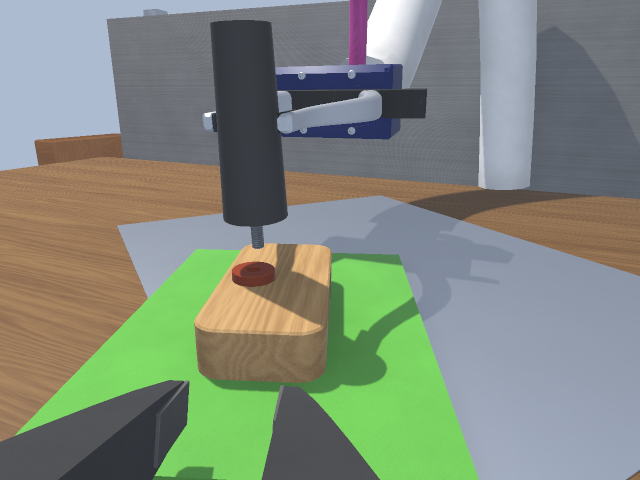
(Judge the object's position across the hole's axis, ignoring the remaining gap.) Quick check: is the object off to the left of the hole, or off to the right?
It's off to the right.

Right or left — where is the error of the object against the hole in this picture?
Right

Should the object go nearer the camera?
Yes

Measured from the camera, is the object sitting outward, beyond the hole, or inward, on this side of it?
Outward

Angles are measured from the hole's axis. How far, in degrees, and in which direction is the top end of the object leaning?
2° to the left

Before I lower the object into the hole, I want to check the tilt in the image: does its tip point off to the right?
Yes

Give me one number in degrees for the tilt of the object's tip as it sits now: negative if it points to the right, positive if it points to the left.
-2°

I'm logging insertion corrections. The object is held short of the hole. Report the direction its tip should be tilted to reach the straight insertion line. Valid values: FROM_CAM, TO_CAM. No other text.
TO_CAM

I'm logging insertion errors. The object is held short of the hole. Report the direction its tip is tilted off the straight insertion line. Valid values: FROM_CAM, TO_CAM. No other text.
FROM_CAM
